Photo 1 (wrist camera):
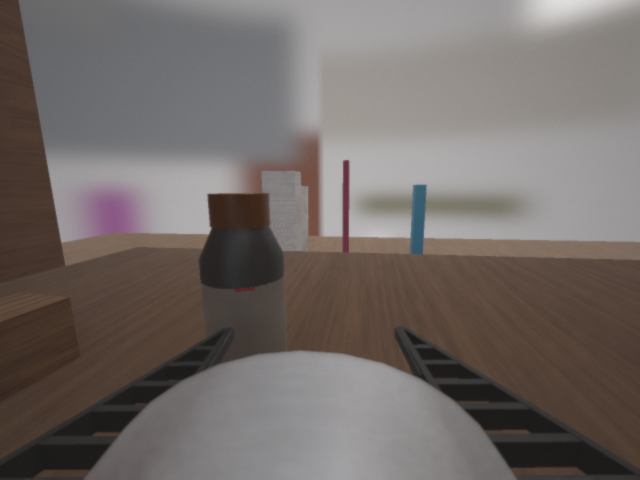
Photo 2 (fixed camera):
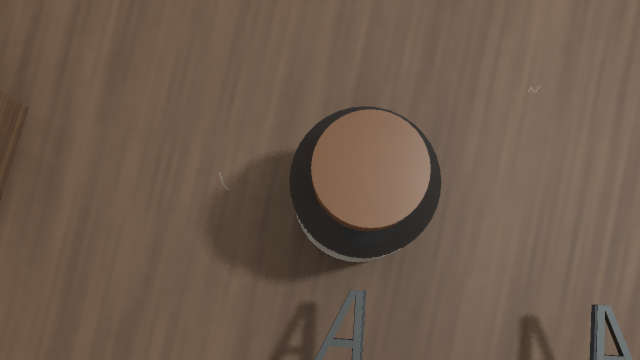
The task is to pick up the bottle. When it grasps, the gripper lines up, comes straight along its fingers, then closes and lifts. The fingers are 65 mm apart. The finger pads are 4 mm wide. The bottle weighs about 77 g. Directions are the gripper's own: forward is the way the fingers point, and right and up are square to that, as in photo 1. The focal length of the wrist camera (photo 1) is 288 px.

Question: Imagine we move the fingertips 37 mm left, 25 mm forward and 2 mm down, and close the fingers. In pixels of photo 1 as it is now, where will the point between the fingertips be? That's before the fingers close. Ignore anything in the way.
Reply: [241, 310]

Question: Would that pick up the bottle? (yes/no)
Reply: yes

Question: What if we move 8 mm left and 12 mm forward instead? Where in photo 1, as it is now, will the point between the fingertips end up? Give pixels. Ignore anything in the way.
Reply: [296, 318]

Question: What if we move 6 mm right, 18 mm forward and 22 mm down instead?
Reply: [328, 355]

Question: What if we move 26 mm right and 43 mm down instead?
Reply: [374, 422]

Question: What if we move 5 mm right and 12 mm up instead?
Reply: [326, 302]

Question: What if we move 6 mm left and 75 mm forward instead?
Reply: [307, 275]

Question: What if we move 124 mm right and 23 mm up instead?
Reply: [632, 274]
